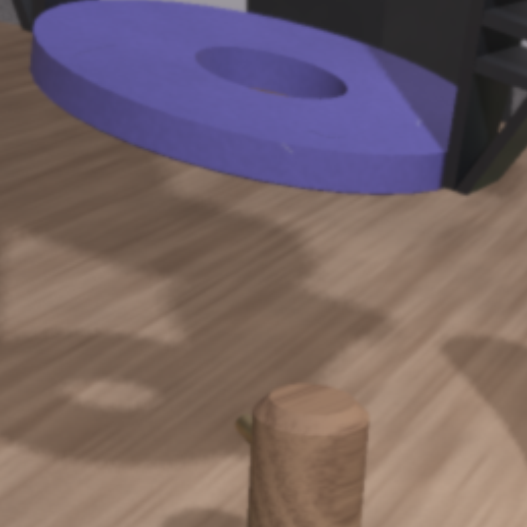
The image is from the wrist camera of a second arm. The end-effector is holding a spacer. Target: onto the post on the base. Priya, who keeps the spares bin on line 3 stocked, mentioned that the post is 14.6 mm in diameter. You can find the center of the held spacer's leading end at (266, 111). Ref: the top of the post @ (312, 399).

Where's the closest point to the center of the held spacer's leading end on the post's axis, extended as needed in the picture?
(330, 114)
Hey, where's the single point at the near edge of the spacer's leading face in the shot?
(256, 182)
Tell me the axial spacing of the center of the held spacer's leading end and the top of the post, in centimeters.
3.68 cm
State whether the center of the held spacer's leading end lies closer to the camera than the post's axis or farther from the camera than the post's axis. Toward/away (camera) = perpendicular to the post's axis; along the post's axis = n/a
closer
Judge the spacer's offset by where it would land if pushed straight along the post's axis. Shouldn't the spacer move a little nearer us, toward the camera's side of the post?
No
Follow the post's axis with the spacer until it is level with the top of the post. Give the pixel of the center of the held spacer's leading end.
(252, 402)
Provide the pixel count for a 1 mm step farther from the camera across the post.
2.9
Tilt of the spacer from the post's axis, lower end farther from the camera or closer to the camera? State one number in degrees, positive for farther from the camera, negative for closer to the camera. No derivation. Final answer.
+4
